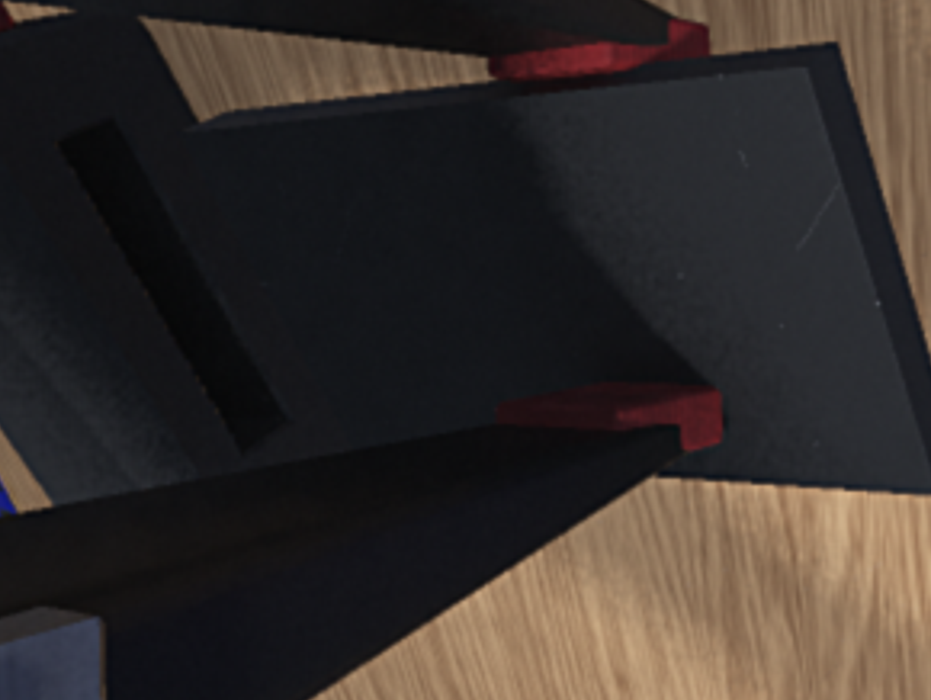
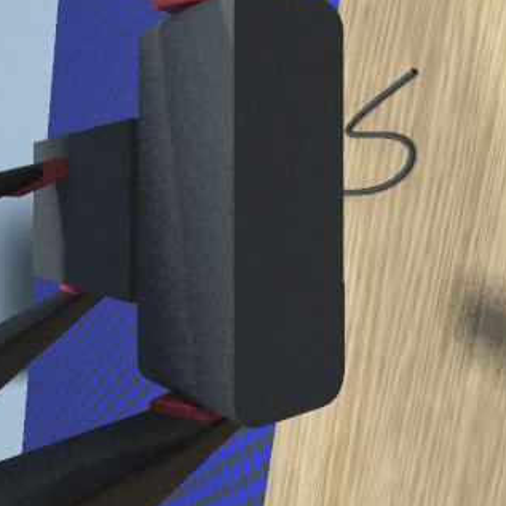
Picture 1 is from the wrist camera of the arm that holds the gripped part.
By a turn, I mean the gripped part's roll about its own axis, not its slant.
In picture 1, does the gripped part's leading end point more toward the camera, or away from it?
away

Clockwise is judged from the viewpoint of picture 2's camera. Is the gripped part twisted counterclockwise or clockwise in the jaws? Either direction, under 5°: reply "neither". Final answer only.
clockwise

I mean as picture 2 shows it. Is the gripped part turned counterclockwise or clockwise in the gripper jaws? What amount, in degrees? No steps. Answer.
27° clockwise

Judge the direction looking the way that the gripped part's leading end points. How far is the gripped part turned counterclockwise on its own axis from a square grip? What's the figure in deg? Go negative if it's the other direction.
27
